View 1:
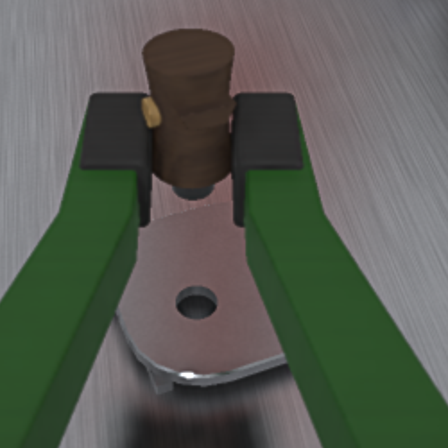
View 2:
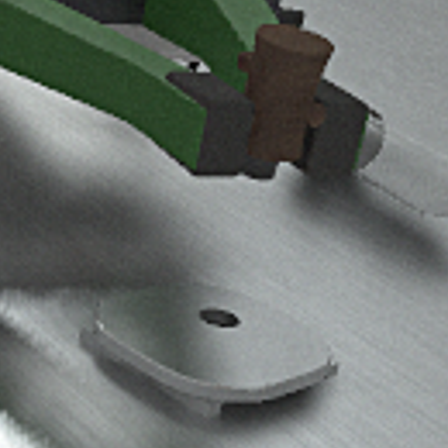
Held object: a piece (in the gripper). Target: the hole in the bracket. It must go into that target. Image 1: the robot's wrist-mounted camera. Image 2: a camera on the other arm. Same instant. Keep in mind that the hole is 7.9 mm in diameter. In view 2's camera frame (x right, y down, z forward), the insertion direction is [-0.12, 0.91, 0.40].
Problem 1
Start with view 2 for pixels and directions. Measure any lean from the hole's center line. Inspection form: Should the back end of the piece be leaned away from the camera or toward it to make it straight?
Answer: The back end should be leaned 4° away from the camera.
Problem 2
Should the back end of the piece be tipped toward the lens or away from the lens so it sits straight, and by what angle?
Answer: Away from the lens, 4°
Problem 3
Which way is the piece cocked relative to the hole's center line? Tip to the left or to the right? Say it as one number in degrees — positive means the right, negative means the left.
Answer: -4
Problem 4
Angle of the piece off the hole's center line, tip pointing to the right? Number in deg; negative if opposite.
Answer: -4
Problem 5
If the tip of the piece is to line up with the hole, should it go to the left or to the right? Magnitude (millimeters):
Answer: Left, 0.7 mm
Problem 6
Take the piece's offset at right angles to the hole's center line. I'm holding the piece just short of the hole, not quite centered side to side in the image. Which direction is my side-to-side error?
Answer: Rightward.
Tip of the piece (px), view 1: [193, 187]
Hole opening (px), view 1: [196, 302]
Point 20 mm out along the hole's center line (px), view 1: [196, 228]
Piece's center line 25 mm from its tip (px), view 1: [188, 55]
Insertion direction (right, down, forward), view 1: [0.00, 0.74, 0.67]
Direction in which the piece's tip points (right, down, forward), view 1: [0.03, 0.80, 0.60]
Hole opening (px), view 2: [219, 317]
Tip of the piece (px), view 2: [255, 172]
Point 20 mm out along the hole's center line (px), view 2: [240, 219]
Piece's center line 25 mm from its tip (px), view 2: [294, 42]
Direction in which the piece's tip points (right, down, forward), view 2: [-0.17, 0.87, 0.47]
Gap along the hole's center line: 29.3 mm
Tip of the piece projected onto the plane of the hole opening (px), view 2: [223, 319]
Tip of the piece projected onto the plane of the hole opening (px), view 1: [193, 300]
